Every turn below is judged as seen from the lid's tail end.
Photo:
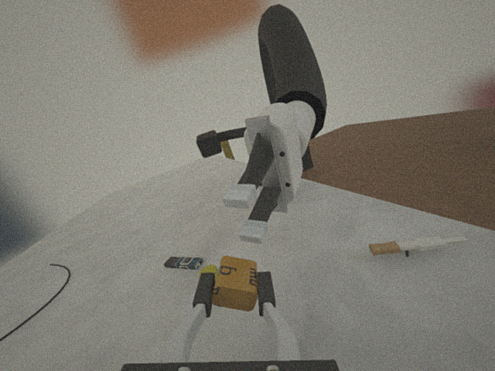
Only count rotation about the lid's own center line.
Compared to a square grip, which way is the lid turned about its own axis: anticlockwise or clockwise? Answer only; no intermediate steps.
clockwise
